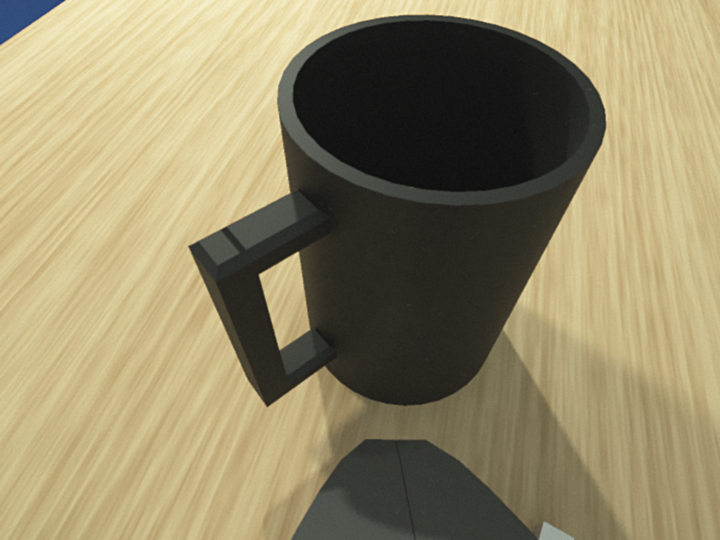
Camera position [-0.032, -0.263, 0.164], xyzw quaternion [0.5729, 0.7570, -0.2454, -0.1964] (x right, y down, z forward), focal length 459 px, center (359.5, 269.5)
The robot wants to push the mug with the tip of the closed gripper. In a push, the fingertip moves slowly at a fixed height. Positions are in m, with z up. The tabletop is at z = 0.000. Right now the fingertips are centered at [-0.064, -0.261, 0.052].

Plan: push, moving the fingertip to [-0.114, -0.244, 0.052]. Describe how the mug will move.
It slides, and turns counterclockwise by about 20° (seen from above).

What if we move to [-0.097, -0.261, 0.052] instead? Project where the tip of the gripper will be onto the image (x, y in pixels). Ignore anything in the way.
[421, 329]

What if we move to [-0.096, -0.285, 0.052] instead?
[337, 315]
